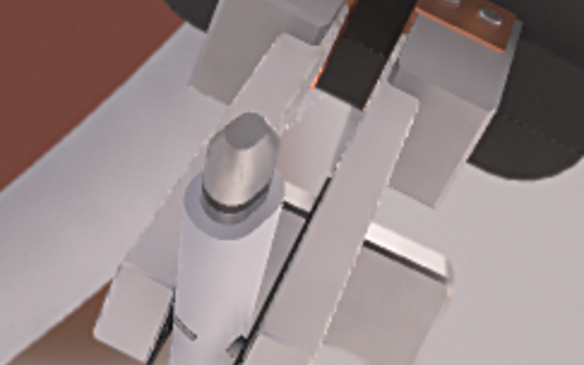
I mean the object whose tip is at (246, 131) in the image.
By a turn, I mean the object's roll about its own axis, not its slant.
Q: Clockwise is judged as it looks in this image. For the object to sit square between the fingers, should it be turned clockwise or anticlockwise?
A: Anticlockwise
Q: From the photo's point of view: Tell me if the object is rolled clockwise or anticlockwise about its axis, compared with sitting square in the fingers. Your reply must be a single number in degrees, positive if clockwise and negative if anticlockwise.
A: 20
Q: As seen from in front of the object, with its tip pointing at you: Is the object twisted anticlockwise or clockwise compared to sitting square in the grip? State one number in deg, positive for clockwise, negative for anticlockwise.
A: 20
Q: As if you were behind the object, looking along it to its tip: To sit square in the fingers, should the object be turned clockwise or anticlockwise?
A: Clockwise
